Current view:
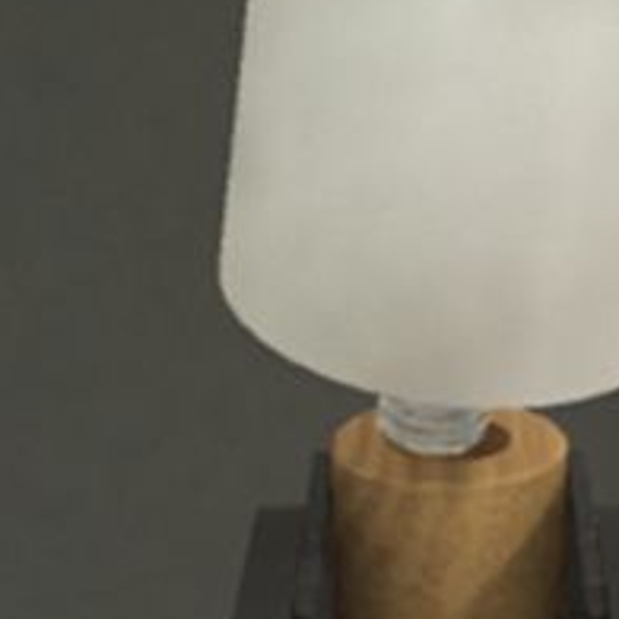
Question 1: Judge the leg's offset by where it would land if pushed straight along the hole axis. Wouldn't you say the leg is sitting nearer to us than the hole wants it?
Yes
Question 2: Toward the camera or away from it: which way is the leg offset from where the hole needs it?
Toward
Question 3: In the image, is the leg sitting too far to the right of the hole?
No
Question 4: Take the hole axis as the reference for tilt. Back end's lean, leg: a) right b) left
a
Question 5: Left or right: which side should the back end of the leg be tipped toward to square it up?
Left
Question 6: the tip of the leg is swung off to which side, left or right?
left
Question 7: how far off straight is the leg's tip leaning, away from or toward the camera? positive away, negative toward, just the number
+11.5°
